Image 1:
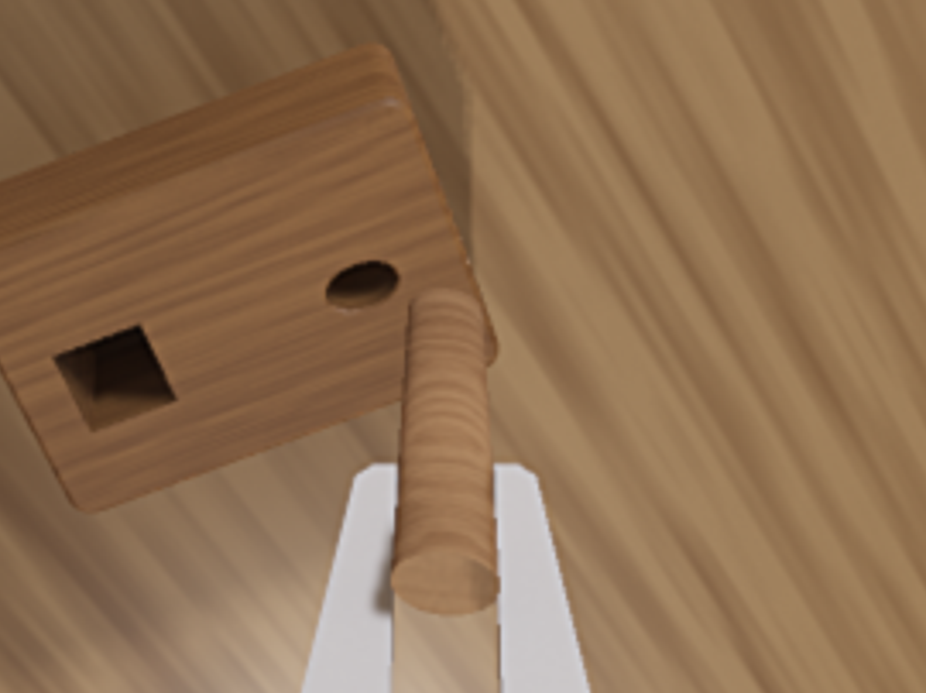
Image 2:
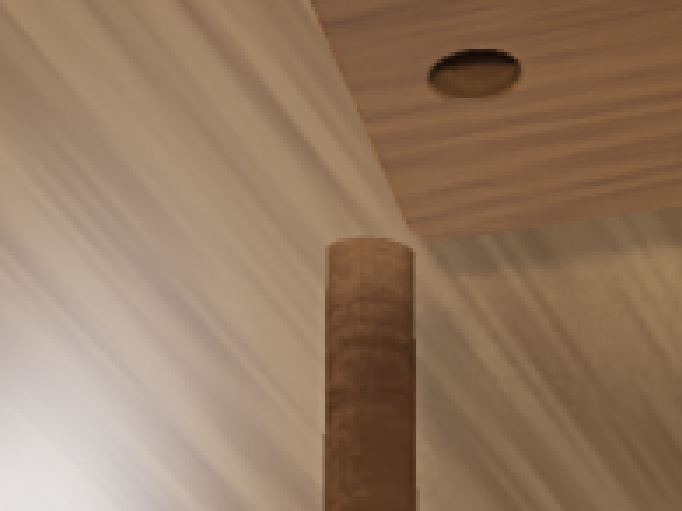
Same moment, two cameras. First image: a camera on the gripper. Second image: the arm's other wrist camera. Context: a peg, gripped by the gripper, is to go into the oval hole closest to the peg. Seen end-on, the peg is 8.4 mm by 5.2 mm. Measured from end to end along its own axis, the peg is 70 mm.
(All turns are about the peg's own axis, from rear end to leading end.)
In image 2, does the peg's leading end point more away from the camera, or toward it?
Away
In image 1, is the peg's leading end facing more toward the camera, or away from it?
Away
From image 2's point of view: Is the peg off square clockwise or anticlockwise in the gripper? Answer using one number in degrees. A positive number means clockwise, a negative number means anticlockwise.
7.2
